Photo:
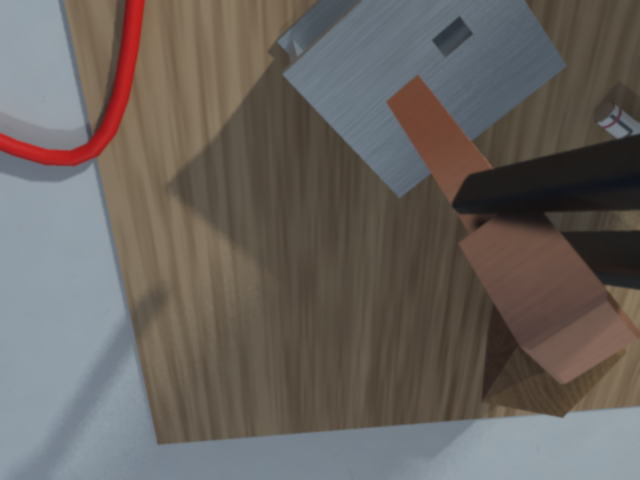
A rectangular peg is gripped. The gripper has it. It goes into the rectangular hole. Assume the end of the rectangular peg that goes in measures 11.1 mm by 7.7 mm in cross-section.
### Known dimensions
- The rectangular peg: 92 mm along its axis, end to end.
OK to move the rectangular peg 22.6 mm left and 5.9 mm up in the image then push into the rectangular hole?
Not yet. That move goes the wrong way. Swing the rectangular peg's tail end 5 degrees left and 6 degrees up in the image, pivoting on its tip. Shift the rectangular peg 22.6 mm right and 5.9 mm up in the image. Then slide it straight in.
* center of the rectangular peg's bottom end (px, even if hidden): [409, 96]
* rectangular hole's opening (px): [452, 37]
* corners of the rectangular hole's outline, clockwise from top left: [431, 40], [459, 15], [473, 34], [445, 58]
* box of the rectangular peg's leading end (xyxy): [387, 76, 430, 116]
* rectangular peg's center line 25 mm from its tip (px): [440, 140]
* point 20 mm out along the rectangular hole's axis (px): [471, 54]
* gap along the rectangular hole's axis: 38.1 mm
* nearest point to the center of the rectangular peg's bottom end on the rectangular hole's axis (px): [492, 72]
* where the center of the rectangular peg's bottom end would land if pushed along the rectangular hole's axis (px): [382, 57]
